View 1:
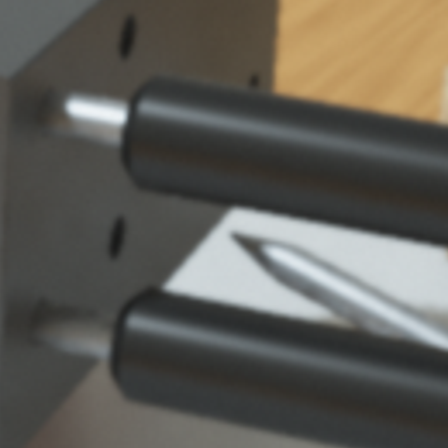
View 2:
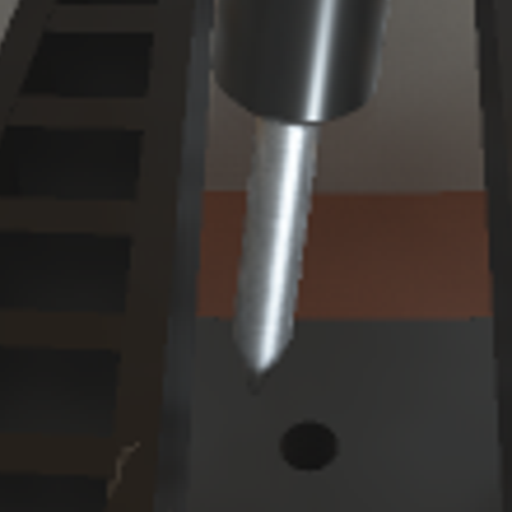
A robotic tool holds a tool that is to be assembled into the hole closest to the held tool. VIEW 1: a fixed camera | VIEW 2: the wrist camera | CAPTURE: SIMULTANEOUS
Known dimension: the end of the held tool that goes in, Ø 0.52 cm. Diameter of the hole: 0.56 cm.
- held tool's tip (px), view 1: (230, 233)
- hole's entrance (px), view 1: (117, 237)
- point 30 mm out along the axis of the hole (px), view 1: (358, 286)
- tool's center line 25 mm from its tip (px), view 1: (413, 332)
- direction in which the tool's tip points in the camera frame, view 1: [-0.81, -0.44, 0.38]
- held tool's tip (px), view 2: (254, 392)
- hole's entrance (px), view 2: (308, 446)
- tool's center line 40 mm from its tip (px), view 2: (299, 34)
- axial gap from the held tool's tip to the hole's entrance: 12.6 mm
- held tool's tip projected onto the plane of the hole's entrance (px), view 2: (258, 457)
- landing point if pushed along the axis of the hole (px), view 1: (131, 213)
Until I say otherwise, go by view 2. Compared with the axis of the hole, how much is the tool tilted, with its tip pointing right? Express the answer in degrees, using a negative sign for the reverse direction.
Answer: -8
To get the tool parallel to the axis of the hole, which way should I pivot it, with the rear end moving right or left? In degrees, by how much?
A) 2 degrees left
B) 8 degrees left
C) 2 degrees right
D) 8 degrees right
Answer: B
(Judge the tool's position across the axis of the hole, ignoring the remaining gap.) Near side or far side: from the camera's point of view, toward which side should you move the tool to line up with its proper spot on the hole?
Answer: Far side
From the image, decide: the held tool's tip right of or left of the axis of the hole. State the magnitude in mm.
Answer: left, 4.8 mm
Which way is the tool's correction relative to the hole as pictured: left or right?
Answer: Right
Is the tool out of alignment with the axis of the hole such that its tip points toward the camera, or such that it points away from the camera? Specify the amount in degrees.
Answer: toward, 15 degrees
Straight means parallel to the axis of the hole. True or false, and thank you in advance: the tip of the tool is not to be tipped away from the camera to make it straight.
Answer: False
